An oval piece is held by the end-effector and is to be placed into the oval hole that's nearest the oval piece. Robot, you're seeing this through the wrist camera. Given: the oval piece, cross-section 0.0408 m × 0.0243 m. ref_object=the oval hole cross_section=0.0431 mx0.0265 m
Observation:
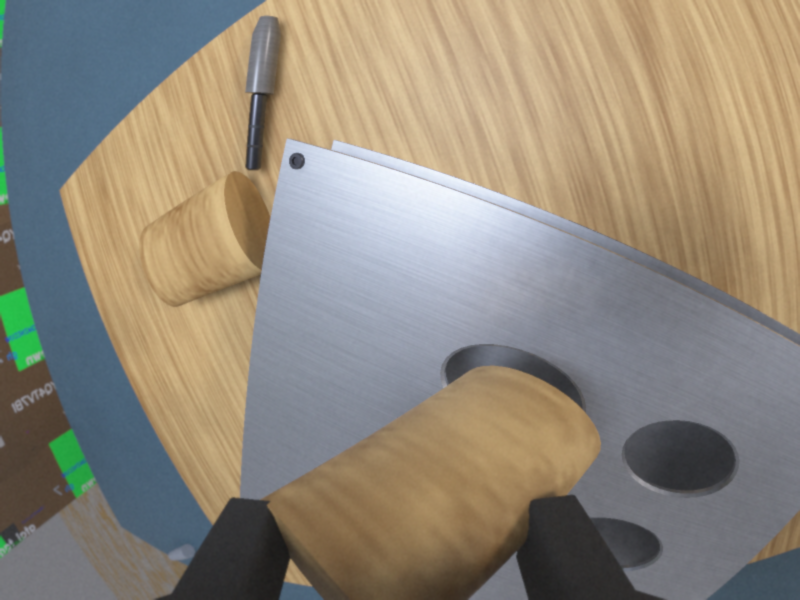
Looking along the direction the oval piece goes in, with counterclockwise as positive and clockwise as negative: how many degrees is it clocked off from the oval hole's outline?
18°

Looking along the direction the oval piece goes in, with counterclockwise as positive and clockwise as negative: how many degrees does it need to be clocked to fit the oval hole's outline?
-18°

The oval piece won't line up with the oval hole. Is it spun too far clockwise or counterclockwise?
It's spun 18° too far counterclockwise.

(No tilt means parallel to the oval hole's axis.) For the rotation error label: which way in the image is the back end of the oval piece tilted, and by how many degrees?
Left, 28°

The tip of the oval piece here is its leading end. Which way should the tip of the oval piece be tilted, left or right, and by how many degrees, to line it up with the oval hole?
Left, 28 degrees

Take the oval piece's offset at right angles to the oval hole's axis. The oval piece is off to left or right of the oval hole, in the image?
Right

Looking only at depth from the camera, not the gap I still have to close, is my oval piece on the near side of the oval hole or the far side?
It's on the near side.

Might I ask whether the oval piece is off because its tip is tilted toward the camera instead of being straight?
Yes

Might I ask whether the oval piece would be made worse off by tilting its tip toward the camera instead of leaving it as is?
Yes

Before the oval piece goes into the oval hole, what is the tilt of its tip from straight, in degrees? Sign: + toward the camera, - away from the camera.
+8°
